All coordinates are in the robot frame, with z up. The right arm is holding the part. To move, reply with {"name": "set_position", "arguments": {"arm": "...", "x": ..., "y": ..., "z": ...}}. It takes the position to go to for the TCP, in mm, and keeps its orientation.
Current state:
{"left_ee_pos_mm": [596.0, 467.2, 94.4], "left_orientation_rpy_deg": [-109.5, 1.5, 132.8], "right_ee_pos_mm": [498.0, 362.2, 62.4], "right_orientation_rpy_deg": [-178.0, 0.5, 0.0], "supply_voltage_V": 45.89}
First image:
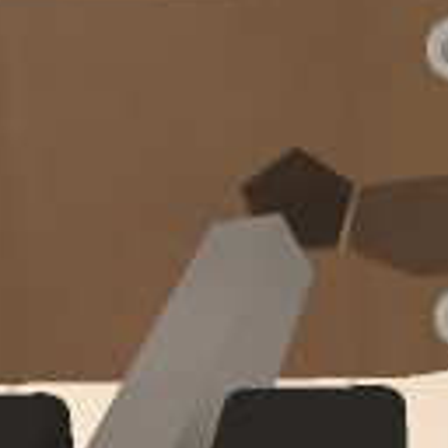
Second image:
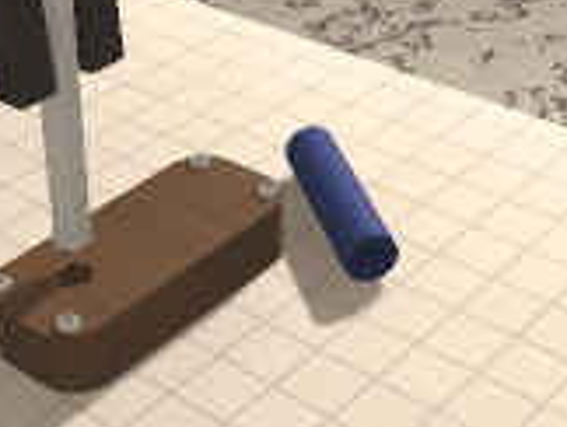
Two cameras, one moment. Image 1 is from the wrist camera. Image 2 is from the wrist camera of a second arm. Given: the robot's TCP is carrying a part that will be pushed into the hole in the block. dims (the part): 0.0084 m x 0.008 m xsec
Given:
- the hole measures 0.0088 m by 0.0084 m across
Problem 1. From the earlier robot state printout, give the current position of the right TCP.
[498.0, 362.2, 62.4]
